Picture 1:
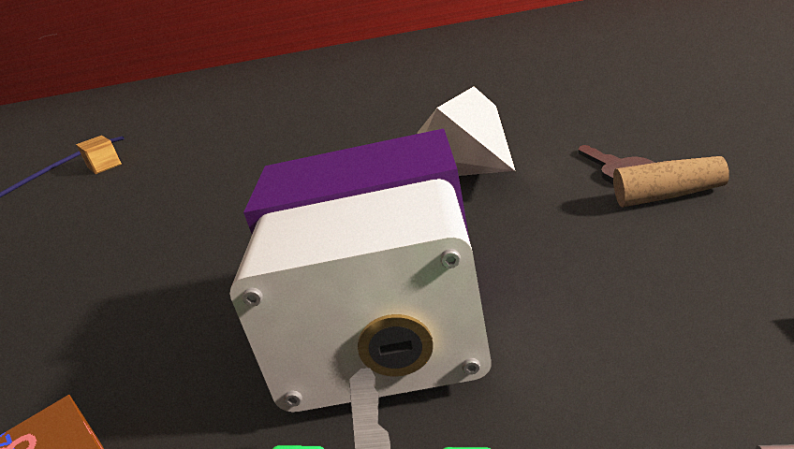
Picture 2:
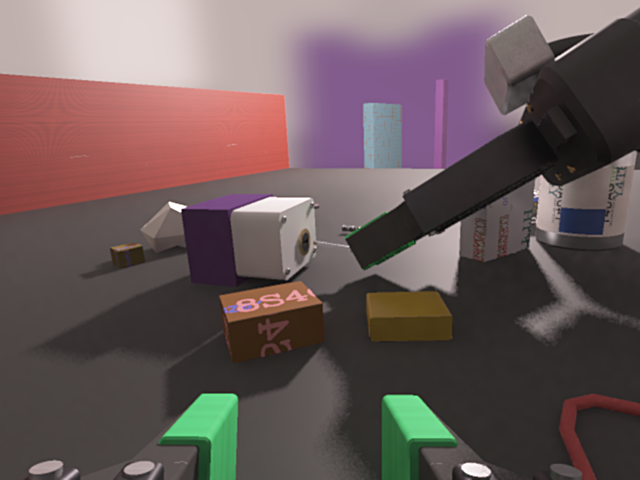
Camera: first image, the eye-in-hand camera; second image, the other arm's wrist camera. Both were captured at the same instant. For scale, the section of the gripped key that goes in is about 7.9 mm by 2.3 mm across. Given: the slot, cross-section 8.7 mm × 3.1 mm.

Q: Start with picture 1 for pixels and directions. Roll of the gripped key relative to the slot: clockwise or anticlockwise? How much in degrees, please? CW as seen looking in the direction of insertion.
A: Clockwise, 13°
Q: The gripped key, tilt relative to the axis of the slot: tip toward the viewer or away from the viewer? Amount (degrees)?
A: Toward, 7°
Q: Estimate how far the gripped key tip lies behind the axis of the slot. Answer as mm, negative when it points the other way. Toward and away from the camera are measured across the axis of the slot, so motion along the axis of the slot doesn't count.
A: -0.5
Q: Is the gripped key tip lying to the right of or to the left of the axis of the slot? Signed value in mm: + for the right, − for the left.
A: -7.7
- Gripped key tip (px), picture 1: [365, 371]
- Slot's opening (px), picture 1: [395, 347]
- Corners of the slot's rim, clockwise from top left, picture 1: [377, 346], [410, 340], [413, 349], [380, 355]
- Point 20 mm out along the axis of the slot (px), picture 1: [398, 405]
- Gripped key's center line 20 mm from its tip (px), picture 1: [373, 443]
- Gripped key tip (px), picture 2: [313, 242]
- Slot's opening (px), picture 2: [305, 242]
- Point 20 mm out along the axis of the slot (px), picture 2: [332, 243]
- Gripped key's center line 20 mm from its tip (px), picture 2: [342, 247]
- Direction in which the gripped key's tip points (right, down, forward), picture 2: [-0.96, -0.15, 0.24]
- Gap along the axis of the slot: 9.2 mm
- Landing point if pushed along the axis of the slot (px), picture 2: [301, 242]
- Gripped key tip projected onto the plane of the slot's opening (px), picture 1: [365, 347]
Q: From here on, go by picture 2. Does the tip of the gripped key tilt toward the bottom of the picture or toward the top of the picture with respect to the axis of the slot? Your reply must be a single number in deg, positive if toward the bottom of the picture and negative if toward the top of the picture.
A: -6
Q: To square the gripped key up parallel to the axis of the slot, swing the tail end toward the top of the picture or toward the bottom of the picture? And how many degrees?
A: Up, 6°
